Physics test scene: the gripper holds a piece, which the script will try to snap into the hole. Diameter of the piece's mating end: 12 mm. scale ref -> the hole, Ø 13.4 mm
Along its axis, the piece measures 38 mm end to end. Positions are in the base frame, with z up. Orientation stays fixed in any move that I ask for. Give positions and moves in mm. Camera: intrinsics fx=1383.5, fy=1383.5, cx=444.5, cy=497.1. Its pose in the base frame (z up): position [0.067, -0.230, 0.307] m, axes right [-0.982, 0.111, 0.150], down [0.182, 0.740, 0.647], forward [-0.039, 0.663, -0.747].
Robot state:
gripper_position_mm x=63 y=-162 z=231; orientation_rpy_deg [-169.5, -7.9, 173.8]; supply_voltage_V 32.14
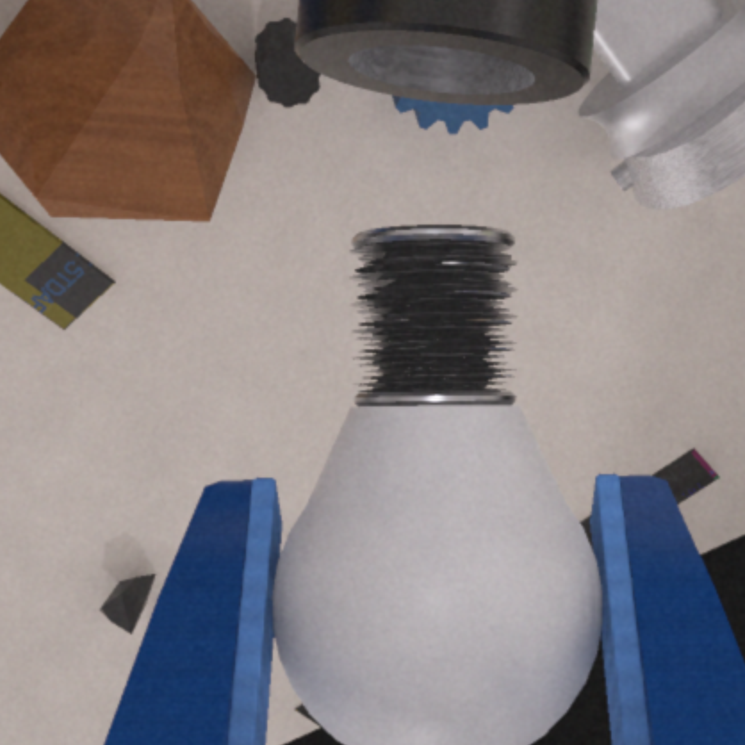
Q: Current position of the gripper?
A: x=63 y=-162 z=231
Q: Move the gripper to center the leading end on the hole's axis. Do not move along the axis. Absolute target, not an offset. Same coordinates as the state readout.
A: x=63 y=-161 z=229
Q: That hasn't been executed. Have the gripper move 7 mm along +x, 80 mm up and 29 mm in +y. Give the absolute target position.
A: x=70 y=-133 z=311
